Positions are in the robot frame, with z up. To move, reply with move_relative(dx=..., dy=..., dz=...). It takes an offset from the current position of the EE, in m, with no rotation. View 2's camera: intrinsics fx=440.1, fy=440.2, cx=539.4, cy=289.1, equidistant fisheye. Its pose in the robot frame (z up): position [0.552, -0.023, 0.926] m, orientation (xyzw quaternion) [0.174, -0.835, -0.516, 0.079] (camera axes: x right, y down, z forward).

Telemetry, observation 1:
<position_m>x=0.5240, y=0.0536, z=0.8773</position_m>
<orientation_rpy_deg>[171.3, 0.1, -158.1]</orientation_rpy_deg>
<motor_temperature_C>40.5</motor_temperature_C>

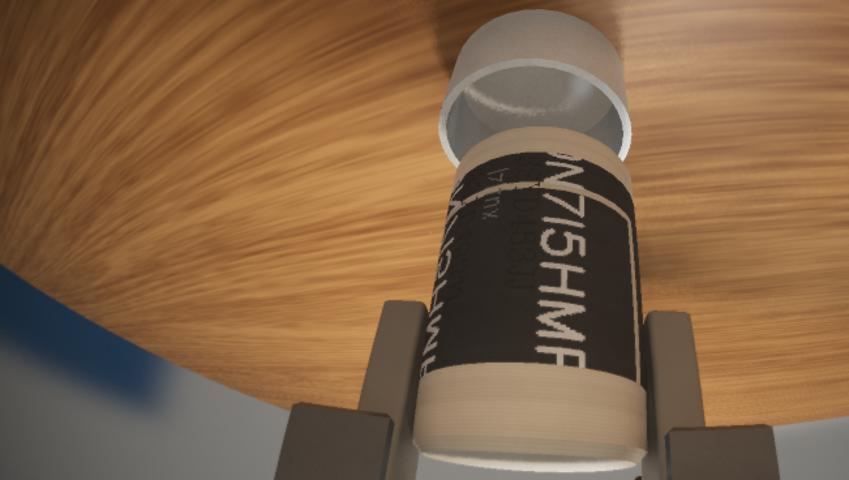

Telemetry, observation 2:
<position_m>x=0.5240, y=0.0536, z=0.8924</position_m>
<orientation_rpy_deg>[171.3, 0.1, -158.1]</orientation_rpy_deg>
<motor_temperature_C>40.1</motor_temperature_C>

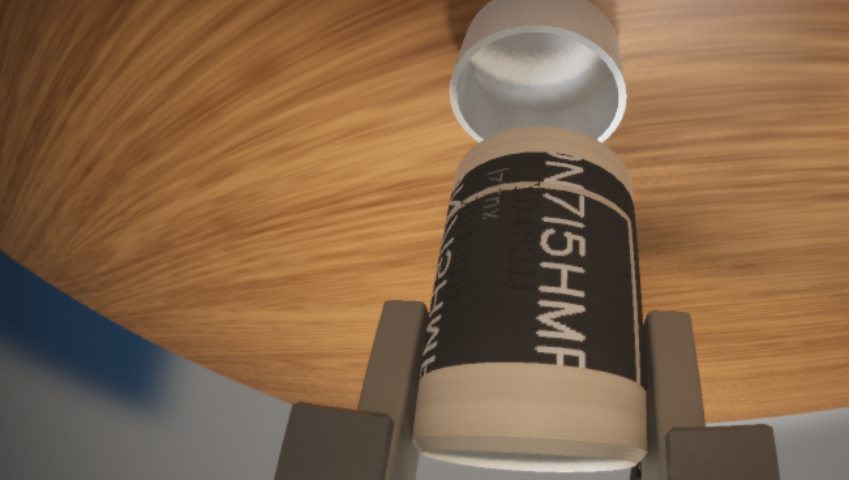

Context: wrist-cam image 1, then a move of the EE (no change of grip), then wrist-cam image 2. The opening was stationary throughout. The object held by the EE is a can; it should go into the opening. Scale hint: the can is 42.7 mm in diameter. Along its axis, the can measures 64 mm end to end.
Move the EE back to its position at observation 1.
move_relative(dx=0.0000, dy=0.0000, dz=-0.0151)
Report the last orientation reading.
[171.3, 0.1, -158.1]
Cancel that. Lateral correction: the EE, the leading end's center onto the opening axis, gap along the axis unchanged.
move_relative(dx=0.0049, dy=-0.0049, dz=0.0000)
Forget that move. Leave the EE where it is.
move_relative(dx=0.0000, dy=0.0000, dz=0.0000)
